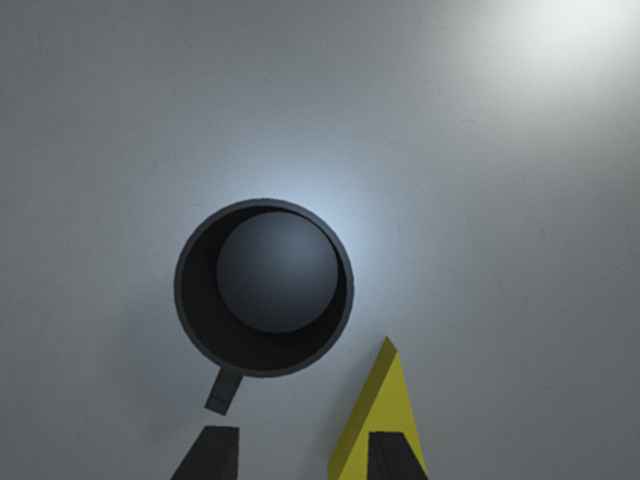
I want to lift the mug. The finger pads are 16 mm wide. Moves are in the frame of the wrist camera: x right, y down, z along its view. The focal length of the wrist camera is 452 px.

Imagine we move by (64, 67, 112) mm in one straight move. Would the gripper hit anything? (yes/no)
no

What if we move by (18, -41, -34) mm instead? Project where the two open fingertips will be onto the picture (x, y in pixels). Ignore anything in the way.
(291, 343) and (460, 349)

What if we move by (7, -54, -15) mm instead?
(253, 277) and (396, 282)
